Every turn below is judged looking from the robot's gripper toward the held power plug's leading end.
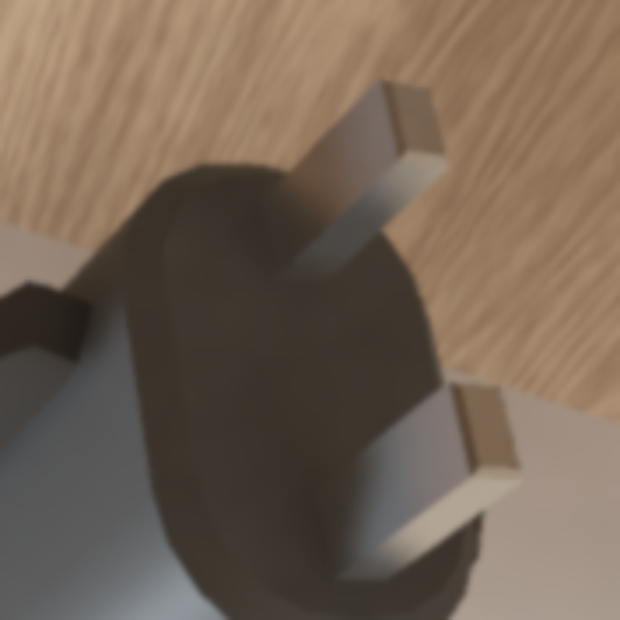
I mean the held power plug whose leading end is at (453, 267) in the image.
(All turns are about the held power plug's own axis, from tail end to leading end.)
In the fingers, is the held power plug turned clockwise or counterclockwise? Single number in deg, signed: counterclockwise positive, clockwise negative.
-21

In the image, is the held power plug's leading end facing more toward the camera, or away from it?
toward
